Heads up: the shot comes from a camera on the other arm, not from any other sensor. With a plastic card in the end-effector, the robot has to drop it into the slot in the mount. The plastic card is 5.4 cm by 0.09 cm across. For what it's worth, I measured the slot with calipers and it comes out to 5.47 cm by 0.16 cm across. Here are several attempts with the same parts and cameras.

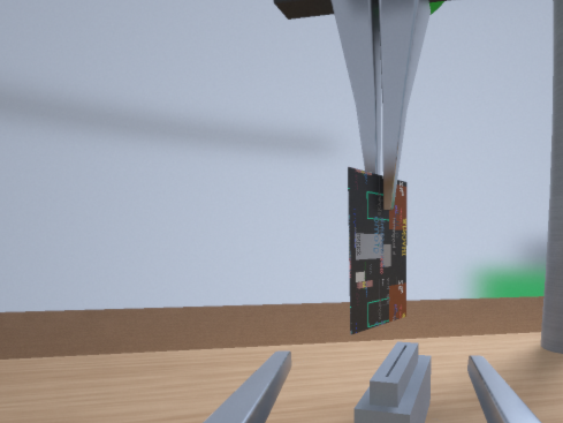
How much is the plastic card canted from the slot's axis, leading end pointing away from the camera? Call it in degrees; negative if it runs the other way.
-1

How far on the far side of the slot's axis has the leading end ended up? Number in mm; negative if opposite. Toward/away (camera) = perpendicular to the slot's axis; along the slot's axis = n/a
-1.6

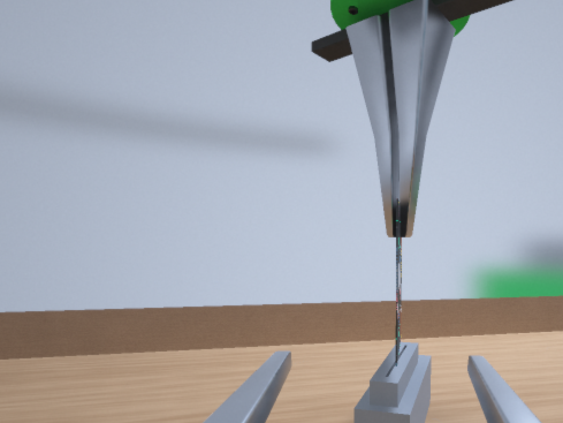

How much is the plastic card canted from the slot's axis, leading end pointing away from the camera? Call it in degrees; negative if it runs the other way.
0

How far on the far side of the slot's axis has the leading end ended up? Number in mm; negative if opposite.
-2.6

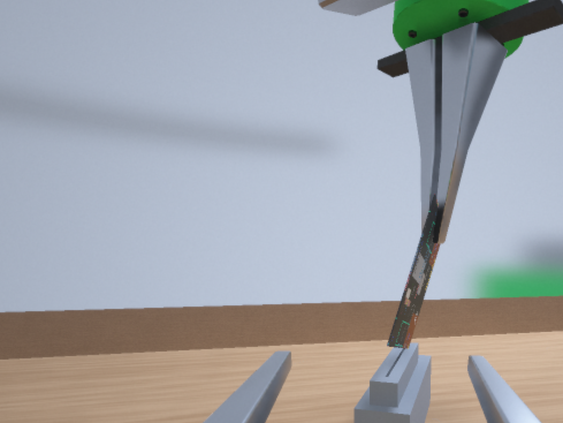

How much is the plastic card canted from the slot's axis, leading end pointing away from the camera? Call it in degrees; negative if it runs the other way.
-16

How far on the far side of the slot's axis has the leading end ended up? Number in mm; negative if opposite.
-6.5

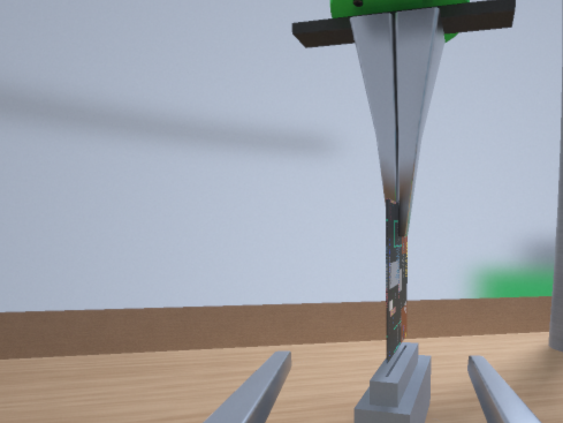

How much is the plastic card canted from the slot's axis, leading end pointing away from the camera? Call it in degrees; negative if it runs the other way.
0

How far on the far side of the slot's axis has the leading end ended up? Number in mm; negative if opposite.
0.0

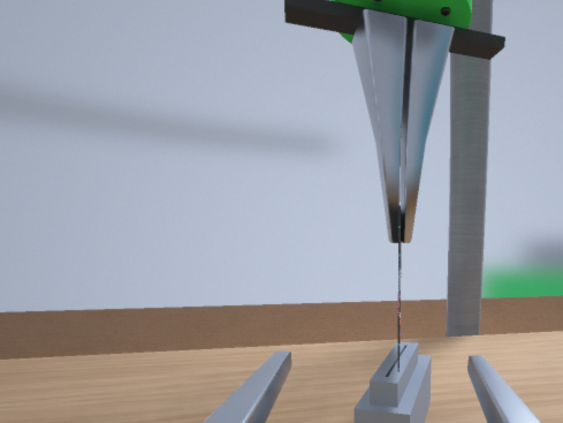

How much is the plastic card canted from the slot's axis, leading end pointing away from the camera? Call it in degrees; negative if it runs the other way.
0

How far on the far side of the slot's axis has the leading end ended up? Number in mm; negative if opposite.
-2.2

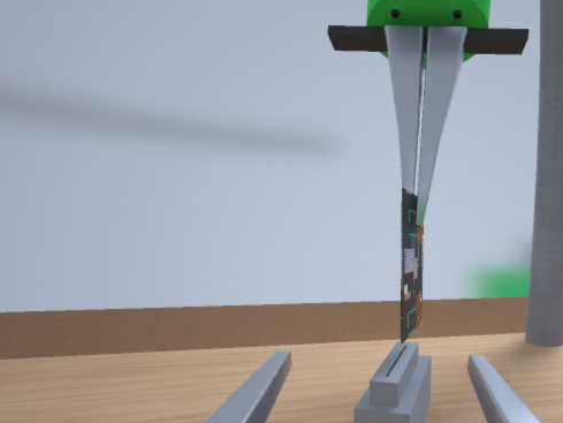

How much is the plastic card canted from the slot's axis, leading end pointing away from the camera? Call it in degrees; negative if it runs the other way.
-2

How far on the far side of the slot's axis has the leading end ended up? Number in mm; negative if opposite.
11.7

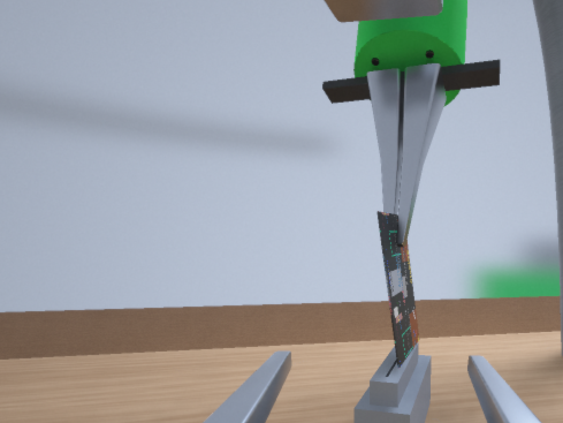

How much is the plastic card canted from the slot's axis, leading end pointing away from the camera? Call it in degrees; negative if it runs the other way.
-2

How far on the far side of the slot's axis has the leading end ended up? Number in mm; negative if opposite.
5.4

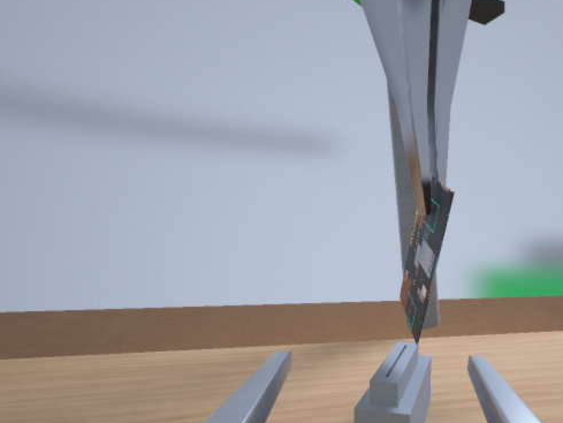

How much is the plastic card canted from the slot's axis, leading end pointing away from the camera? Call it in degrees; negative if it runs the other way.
18

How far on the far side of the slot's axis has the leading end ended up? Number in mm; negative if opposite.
9.7
